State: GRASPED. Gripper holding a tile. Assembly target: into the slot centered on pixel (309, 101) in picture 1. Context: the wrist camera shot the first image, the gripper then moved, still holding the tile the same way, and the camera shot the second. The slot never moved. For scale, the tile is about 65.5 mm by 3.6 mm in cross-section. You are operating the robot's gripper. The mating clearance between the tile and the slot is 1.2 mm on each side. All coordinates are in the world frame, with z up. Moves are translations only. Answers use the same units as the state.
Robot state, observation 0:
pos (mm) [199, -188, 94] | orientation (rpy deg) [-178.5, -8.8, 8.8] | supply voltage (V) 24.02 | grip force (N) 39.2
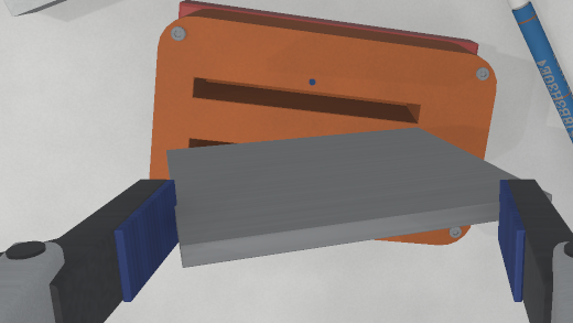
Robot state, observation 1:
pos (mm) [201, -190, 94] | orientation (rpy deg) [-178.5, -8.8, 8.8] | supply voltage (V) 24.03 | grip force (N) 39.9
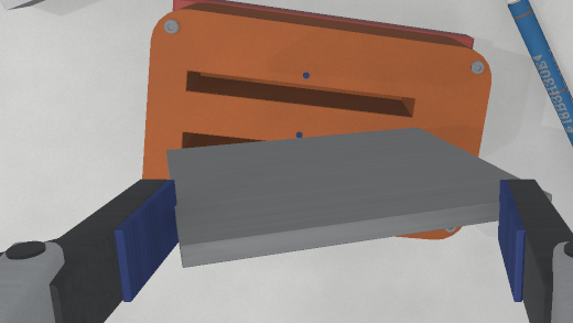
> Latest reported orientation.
[-178.5, -8.8, 8.8]

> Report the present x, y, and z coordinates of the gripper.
[201, -190, 94]
